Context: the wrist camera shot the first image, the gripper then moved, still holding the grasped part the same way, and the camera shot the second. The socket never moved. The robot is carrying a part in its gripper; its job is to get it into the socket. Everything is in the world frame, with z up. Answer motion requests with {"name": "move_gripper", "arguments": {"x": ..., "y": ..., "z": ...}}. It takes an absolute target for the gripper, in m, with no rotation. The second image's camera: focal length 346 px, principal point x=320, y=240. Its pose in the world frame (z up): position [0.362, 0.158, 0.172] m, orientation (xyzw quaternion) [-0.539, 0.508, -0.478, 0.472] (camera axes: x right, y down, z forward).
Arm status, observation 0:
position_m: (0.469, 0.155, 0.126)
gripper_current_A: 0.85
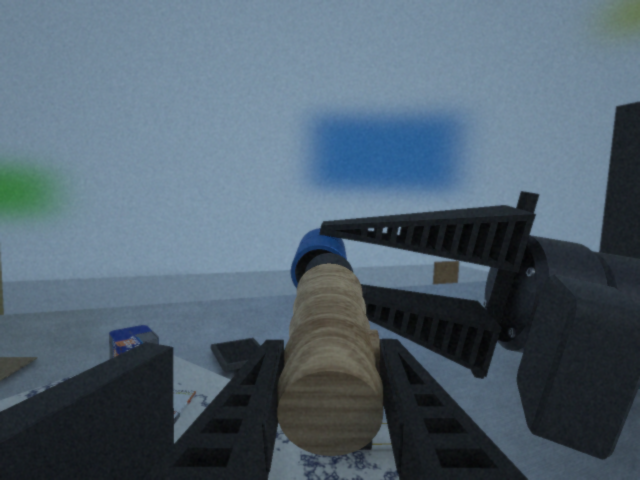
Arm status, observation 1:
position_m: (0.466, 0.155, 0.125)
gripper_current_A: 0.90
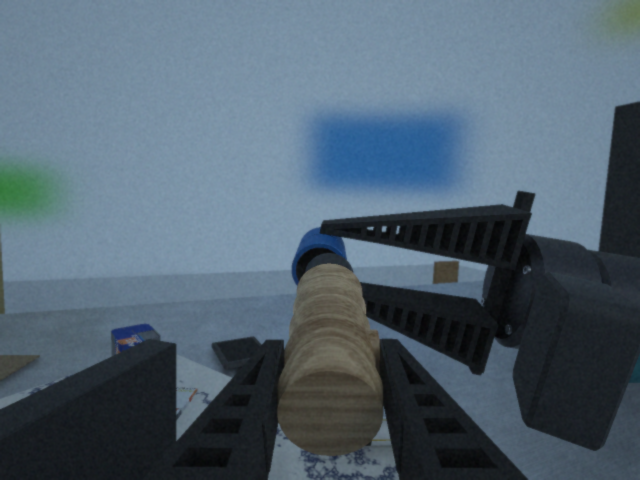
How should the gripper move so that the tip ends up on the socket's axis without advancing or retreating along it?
{"name": "move_gripper", "arguments": {"x": 0.466, "y": 0.160, "z": 0.124}}
